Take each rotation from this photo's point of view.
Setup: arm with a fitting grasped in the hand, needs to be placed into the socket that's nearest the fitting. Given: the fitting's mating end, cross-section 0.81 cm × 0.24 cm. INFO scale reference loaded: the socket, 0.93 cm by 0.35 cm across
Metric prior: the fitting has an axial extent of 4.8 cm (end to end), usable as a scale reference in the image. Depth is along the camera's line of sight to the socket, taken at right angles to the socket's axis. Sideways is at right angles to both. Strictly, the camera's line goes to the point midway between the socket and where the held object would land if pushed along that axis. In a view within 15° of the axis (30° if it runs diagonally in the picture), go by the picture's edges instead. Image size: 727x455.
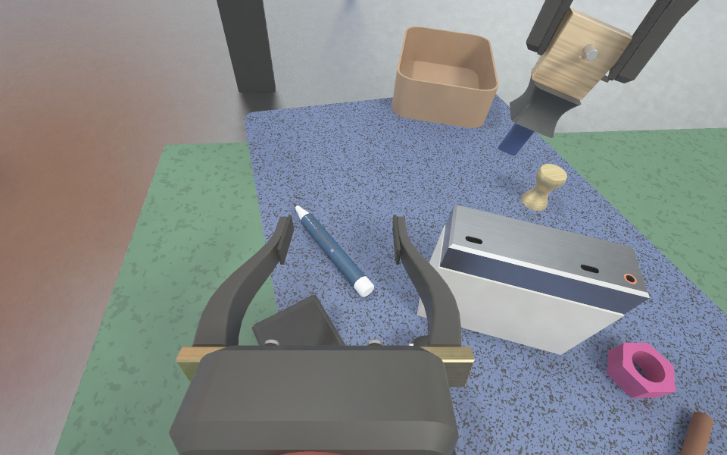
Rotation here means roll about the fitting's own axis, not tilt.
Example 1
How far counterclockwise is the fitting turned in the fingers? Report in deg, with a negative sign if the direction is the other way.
+18

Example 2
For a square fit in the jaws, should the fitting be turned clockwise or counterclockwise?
clockwise
